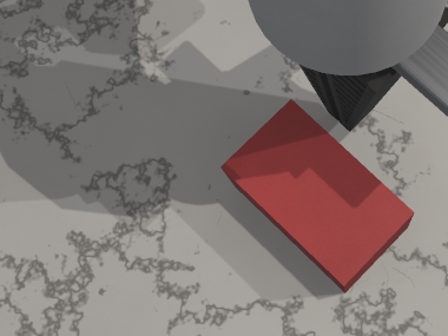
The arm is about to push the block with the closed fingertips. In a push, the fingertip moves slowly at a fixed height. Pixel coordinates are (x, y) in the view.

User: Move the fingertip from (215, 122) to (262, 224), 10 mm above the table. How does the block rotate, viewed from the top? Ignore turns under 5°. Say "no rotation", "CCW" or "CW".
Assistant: CCW
